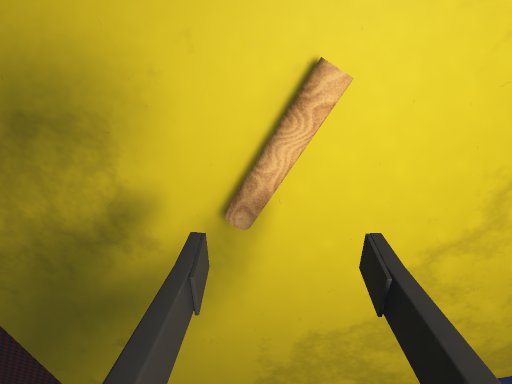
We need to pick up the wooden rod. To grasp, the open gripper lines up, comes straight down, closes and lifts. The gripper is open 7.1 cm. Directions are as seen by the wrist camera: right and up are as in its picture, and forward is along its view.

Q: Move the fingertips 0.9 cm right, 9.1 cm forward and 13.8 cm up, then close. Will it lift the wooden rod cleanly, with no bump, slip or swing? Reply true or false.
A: false

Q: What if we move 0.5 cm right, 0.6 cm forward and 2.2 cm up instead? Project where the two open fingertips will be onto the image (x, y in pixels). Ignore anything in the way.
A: (220, 203) and (368, 203)

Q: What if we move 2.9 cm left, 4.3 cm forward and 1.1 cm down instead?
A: (170, 254) and (289, 255)
